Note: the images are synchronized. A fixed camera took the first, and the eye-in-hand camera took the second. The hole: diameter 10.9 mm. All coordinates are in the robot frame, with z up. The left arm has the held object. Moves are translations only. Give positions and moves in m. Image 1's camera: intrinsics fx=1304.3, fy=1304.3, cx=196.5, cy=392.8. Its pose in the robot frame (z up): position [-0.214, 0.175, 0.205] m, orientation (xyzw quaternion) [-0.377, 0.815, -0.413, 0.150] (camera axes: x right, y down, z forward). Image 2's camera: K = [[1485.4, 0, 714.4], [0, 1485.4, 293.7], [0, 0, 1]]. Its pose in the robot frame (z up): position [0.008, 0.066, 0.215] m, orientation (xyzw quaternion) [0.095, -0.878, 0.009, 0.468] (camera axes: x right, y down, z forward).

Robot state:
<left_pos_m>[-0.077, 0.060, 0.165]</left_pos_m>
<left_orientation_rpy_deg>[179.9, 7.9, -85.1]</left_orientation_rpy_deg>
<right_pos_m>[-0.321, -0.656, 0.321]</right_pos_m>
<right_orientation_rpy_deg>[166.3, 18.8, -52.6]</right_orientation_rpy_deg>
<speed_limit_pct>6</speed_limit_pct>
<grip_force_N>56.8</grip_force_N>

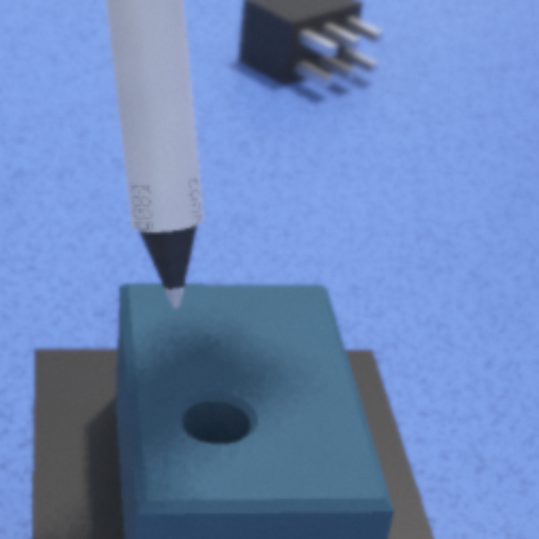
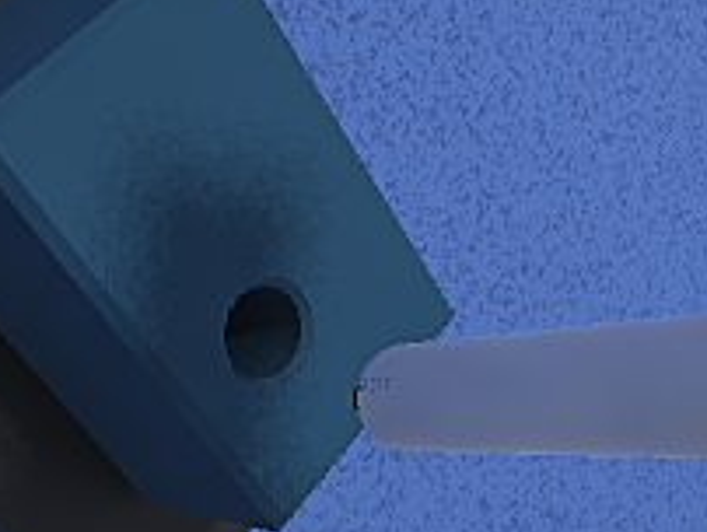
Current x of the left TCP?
-0.077
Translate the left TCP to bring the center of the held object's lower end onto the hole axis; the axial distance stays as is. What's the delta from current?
[-0.005, -0.006, 0.000]
